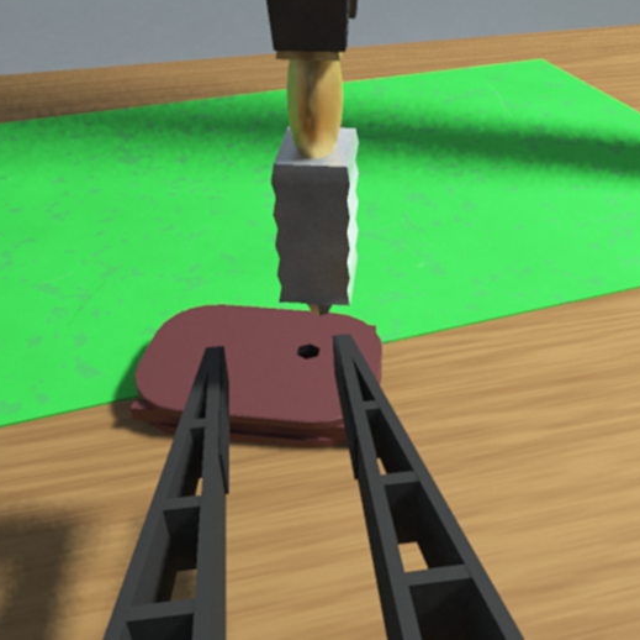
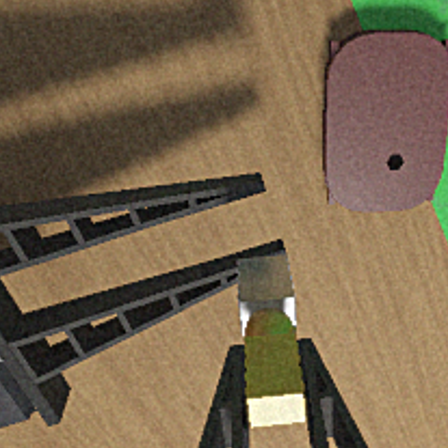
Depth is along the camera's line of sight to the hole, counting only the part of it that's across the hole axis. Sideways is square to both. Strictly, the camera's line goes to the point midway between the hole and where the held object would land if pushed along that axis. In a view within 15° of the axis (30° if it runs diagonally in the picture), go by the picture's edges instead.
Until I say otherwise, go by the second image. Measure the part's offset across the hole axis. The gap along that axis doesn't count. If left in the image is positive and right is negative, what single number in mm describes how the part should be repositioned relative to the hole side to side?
-65.2 mm
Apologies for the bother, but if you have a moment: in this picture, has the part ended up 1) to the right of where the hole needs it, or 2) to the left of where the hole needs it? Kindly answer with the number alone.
2
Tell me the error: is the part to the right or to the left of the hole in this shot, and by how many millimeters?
To the left, 65.2 millimeters
